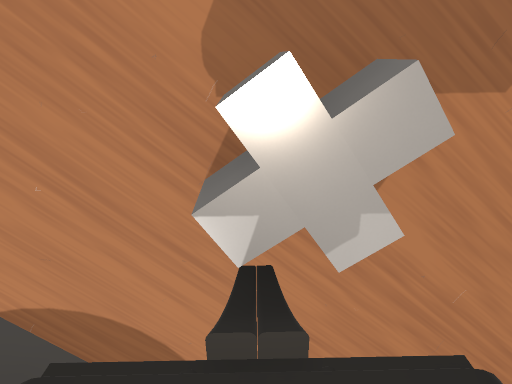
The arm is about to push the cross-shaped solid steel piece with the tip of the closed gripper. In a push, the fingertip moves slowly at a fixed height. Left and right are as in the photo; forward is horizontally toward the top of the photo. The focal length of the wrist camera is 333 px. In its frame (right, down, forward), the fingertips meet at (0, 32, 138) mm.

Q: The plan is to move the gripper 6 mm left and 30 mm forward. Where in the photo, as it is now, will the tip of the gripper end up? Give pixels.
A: (241, 203)

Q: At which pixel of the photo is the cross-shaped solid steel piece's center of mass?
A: (309, 161)

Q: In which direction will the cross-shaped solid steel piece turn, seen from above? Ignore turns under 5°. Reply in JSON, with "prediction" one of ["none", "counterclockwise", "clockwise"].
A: {"prediction": "clockwise"}

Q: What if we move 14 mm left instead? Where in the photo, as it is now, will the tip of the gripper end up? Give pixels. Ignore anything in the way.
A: (223, 270)
